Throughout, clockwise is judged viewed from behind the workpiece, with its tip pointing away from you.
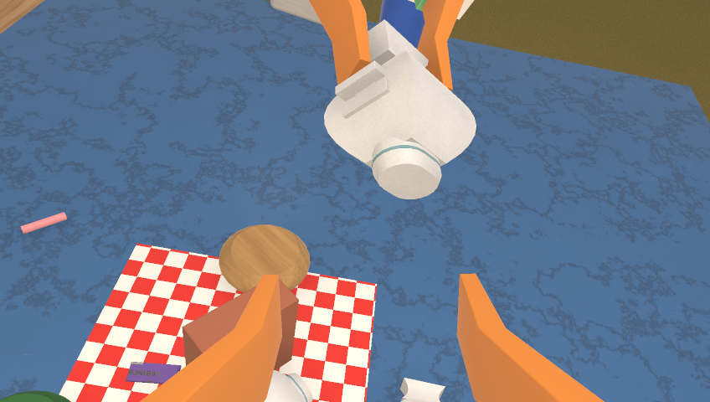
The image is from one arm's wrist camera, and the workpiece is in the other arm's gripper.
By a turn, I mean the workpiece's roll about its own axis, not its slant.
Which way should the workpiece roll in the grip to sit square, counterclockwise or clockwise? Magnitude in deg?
clockwise, 23 degrees
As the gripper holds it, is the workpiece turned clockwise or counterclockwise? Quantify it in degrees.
counterclockwise, 23 degrees
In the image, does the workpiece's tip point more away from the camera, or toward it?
toward
